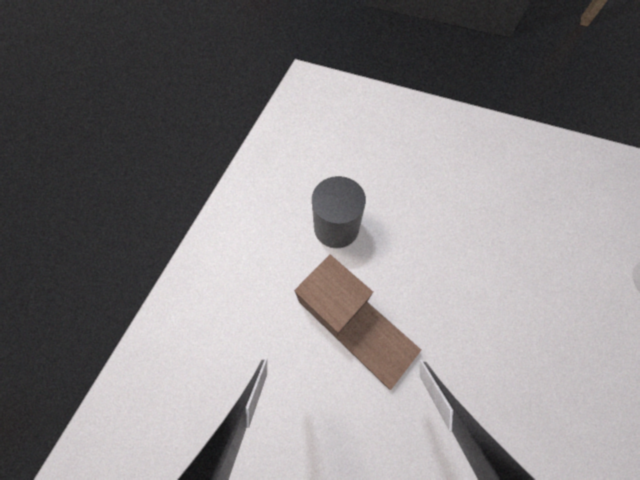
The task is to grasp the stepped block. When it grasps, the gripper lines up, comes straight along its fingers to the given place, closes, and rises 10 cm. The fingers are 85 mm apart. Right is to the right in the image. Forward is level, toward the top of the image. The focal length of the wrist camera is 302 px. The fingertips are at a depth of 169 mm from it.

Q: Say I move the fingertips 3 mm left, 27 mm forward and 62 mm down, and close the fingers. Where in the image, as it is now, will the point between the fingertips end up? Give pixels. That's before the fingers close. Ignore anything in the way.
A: [333, 330]

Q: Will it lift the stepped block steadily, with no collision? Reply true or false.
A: false

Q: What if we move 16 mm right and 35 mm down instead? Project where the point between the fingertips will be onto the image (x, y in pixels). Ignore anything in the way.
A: [363, 367]

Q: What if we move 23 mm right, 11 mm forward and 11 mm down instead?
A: [380, 347]
